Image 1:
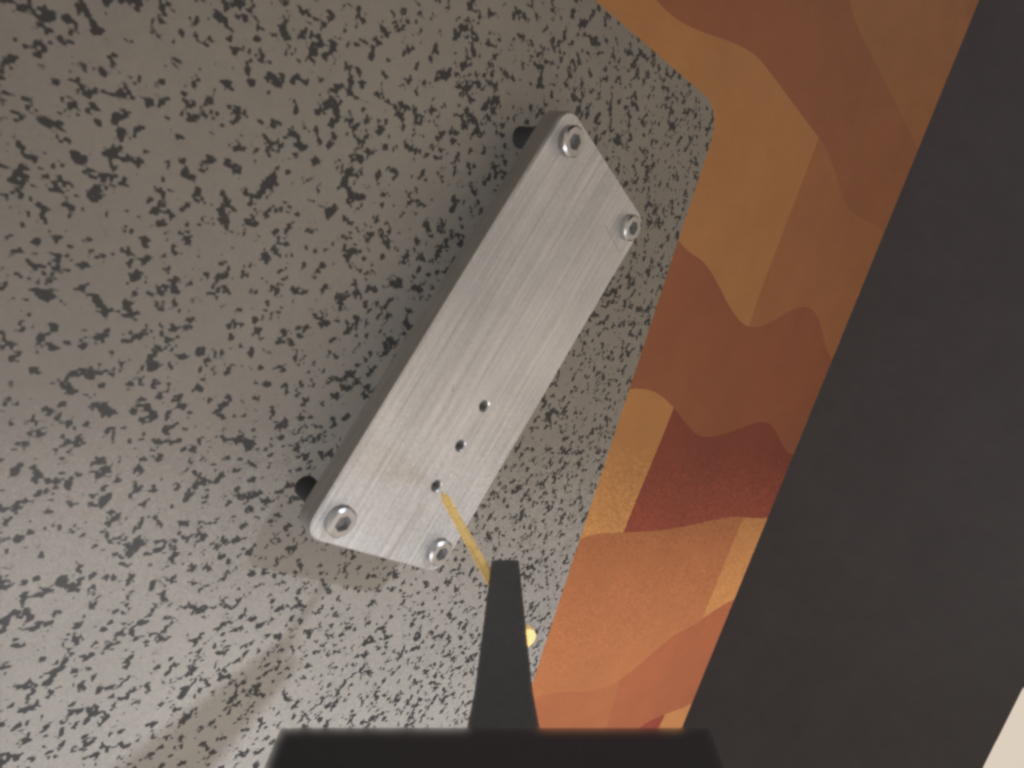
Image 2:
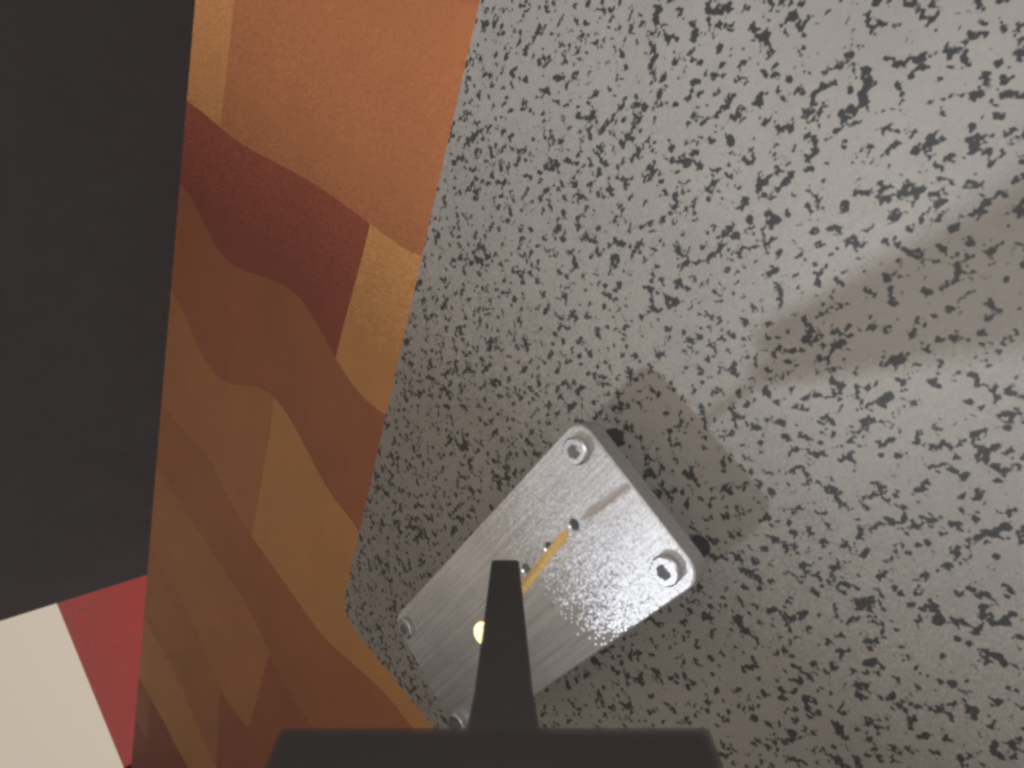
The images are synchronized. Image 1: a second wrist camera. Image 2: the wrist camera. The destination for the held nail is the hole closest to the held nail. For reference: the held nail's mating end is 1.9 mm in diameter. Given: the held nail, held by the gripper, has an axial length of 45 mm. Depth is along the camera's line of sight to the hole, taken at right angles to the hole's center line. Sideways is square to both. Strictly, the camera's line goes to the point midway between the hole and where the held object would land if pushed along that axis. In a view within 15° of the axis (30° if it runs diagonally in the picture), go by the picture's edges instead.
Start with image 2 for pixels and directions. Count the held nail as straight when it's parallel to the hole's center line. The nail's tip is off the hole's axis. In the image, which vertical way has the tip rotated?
Up
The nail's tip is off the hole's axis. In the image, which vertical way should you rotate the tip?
Down
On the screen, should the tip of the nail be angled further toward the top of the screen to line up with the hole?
No
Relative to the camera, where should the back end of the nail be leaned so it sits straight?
Away from the camera
